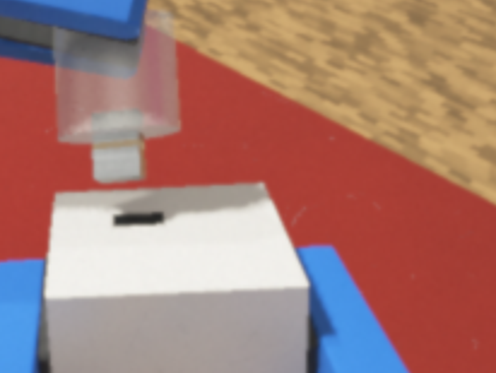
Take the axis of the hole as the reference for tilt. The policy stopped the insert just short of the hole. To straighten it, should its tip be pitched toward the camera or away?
Its tip should be pitched away from the camera.
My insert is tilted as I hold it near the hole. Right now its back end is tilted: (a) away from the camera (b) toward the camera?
a
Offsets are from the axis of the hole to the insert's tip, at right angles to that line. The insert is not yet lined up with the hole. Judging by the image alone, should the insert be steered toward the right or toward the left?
Toward the right
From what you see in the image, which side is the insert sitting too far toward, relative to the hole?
The left
